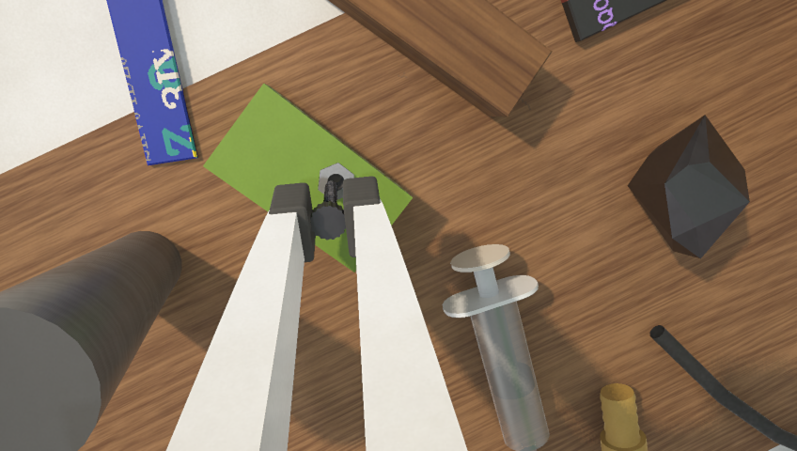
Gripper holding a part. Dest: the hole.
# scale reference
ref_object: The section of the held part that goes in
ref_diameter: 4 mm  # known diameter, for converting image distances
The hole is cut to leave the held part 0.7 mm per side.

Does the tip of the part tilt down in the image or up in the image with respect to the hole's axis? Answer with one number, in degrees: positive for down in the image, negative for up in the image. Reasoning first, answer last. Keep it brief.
Tip at (331, 186)
30 mm back along its center line: (328, 221)
If it were straight, that would be at (334, 202)
The difference has a component of 19.2 px down in the image
At about 3.78 px/mm, that's 19.2 / 3.78 = 5.1 mm
Its tail end leans asin(5.1 / 30) = 10° that way, so its tip points up in the image
Answer: -10
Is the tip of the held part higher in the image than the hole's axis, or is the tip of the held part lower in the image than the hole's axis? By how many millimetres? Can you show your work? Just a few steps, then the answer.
Tip at (331, 186), hole at (336, 182)
Gap along the axis ≈ 0.7 mm
Pushed straight in, it lands at (331, 186)
Its miss has a component of 3.8 px down in the image
Scale that way ≈ 3.18 px/mm
Offset = 3.8 / 3.18 = 1.2 mm
Answer: 1.2 mm lower
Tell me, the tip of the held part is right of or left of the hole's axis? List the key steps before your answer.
Tip at (331, 186), hole at (336, 182)
Gap along the axis ≈ 0.7 mm
Pushed straight in, it lands at (331, 186)
Its miss has a component of 4.7 px left
Scale that way ≈ 3.22 px/mm
Offset = 4.7 / 3.22 = 1.5 mm
Answer: Left
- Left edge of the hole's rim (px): (327, 182)
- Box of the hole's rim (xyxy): [327, 173, 344, 190]
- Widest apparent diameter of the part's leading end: 12 px
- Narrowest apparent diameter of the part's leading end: 12 px
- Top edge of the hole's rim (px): (335, 173)
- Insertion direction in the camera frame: [-0.14, -0.21, 0.97]
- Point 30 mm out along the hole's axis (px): (339, 197)
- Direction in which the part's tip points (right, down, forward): [-0.09, -0.37, 0.92]
